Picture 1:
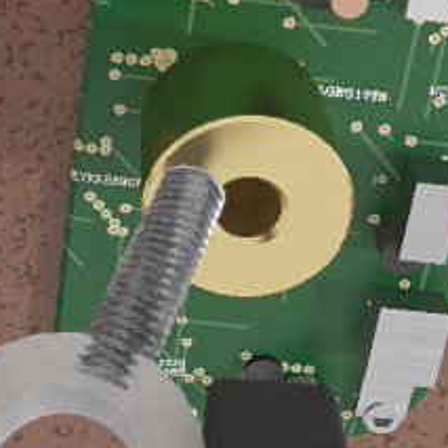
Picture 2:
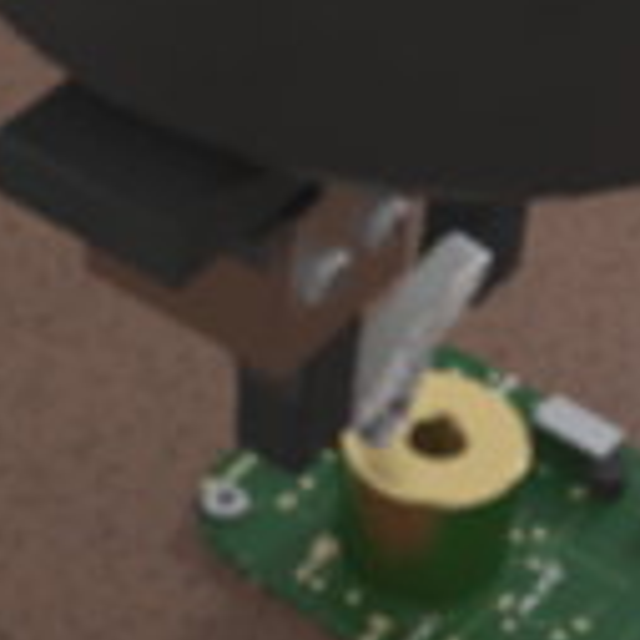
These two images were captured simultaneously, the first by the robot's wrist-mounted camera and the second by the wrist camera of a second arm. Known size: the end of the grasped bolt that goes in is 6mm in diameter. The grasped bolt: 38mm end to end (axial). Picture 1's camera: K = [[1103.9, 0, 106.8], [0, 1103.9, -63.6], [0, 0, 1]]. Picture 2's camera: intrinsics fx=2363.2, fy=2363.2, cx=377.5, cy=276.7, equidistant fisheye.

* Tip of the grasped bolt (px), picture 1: (194, 186)
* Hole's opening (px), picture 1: (247, 211)
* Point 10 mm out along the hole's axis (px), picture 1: (259, 279)
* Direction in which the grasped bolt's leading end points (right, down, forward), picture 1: [0.39, -0.55, 0.74]
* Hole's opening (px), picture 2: (436, 435)
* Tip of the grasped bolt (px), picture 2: (375, 422)
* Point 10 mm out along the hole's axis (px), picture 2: (446, 367)
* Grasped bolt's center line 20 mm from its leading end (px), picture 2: (398, 359)
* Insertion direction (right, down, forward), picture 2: [-0.09, 0.75, 0.66]
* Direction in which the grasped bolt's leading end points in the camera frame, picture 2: [-0.11, 0.36, 0.93]
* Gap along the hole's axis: 3 mm
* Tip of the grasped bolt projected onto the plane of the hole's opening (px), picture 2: (372, 445)
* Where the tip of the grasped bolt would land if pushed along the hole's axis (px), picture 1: (192, 166)

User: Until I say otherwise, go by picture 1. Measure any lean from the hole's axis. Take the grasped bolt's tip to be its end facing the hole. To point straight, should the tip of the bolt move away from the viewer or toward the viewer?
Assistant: away

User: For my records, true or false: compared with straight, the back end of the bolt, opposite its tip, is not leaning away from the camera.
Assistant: False

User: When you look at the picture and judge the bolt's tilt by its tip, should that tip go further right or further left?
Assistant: The tip should go further left.

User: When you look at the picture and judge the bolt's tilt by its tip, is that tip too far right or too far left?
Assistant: The tip is too far right.

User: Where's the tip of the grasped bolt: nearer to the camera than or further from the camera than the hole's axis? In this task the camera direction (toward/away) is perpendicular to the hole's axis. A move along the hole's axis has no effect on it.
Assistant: Nearer

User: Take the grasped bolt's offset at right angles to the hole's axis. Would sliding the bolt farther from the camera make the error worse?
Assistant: No

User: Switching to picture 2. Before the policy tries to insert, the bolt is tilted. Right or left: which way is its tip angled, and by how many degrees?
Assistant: Left, 5 degrees

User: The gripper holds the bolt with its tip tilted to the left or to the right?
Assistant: The tip is tilted to the left.
